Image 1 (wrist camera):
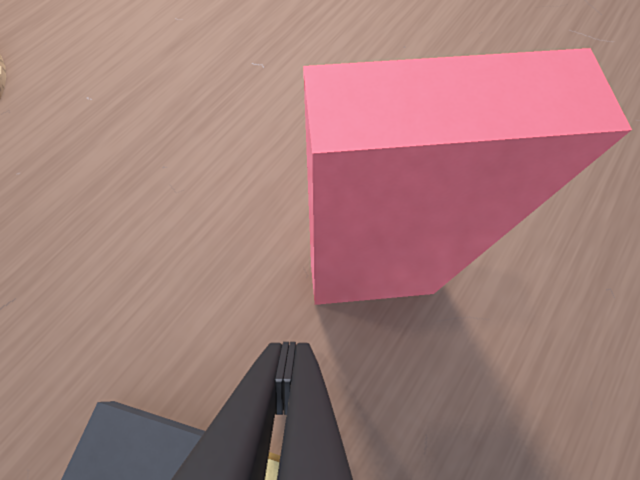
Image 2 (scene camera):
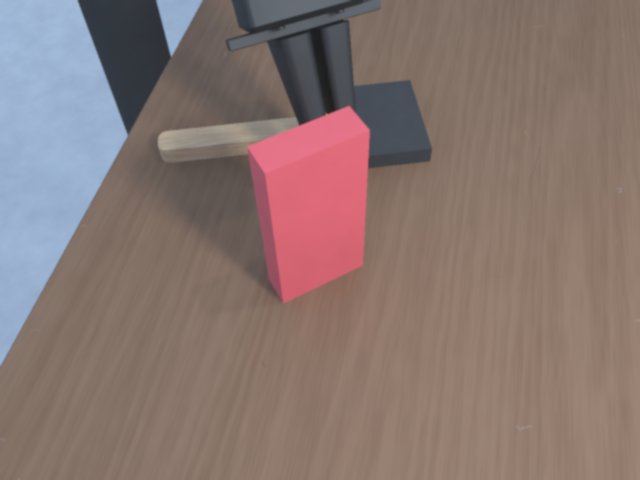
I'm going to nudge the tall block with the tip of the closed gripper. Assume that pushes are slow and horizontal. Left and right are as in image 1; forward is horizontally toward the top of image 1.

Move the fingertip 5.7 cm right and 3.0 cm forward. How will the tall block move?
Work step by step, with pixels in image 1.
The push goes from (289, 355) to (431, 279).
In image 1, it goes mostly right.
The center of mass is at (396, 228). Projected to the push's height, it's at (375, 270).
The push's line passes below the center of mass.
Pushing right, below the center of mass, turns it counterclockwise.
Answer: It slides, and turns counterclockwise by about 15° (seen from above).
